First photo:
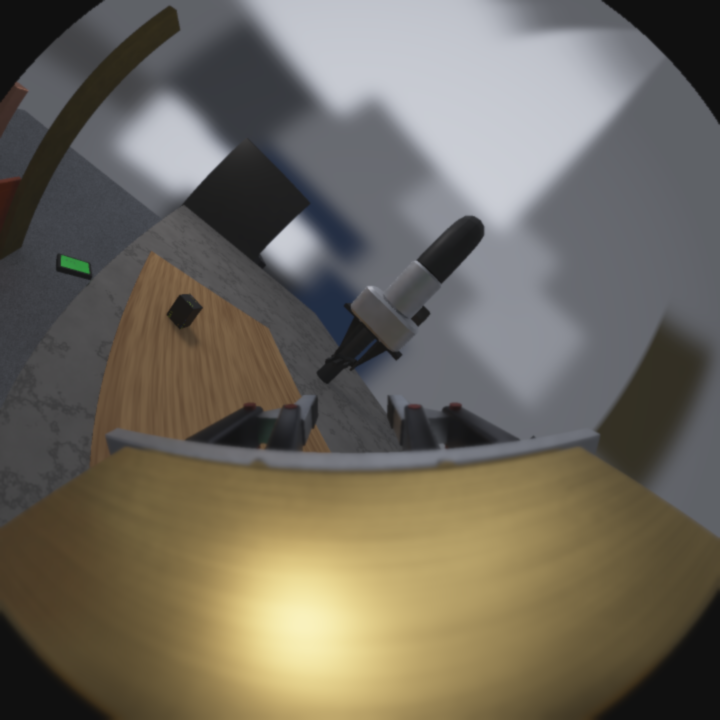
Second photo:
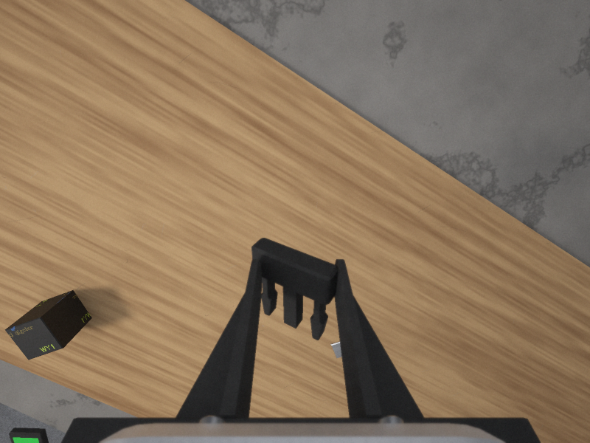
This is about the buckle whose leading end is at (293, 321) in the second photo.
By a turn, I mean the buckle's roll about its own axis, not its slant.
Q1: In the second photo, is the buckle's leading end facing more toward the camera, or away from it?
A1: Away
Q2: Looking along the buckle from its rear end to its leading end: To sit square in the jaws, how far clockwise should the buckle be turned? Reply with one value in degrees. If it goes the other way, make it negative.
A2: -31
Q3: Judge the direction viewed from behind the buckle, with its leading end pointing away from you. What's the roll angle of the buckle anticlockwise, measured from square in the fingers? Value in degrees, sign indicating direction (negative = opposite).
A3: -31
